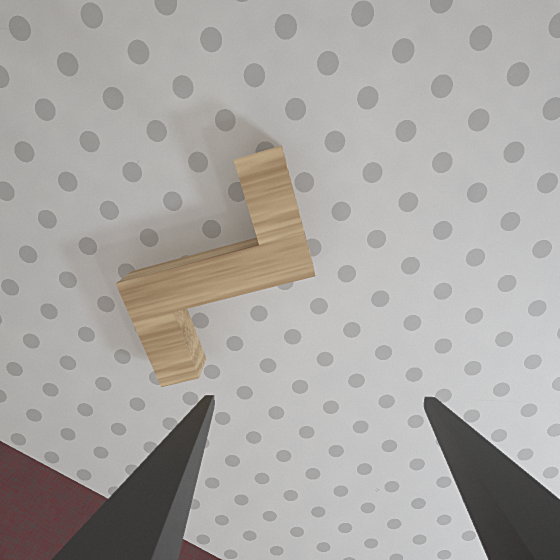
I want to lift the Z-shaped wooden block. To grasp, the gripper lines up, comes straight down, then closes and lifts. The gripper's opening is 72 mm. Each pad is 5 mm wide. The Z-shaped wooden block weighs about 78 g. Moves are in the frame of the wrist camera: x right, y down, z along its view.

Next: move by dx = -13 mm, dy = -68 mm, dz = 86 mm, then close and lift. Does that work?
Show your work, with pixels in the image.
Open fingertips: (218, 232) and (344, 232)
Their height above the table: 17 mm
Way in: clear.
The fingers overlap it by 7 mm from their tips.
Width at the pads: 28 mm
Once gripped, the pads press on it about 15° from head-on.
Weight: about 78 g
Center of mass: (218, 273), 50 mm horizontally from the middle of where it's gripped
The pads can hold that.
Answer: Yes.

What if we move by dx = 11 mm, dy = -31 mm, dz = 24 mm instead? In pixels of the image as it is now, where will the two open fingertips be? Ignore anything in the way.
(252, 306) and (429, 306)

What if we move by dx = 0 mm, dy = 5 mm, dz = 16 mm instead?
(221, 399) and (408, 400)

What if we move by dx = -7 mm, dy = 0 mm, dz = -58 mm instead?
(131, 490) and (501, 495)
